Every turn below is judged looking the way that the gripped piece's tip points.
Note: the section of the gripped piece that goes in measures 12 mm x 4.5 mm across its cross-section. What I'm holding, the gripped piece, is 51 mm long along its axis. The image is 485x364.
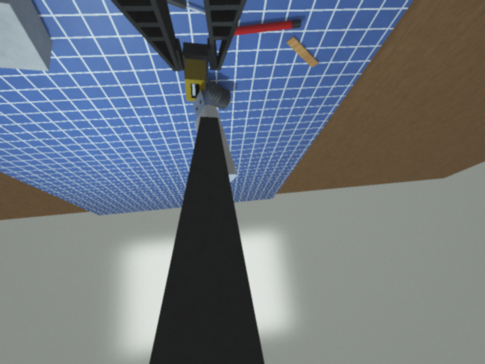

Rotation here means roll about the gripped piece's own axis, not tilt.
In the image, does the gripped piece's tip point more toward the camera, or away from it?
away

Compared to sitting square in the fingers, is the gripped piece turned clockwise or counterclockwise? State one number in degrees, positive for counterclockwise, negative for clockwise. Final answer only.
-24
